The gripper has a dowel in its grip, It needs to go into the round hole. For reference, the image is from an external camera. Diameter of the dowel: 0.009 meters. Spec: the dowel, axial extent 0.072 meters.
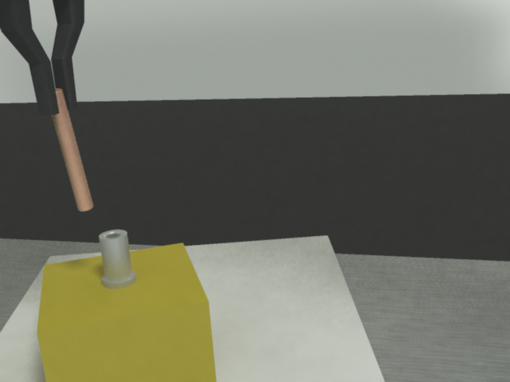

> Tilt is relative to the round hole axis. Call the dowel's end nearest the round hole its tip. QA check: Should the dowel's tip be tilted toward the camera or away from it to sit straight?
The tip should be tilted 6° toward the camera.
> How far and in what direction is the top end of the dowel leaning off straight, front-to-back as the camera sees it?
6° toward the camera
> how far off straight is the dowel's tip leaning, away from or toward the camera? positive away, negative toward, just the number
+6°
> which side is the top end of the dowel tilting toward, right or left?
left
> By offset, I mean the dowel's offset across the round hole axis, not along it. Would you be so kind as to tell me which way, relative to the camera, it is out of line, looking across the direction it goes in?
Toward the camera
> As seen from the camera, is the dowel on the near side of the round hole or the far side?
near
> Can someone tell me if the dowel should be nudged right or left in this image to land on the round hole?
It should be nudged right.
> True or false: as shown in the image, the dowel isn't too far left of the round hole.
False
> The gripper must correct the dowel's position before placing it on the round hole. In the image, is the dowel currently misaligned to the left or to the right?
To the left
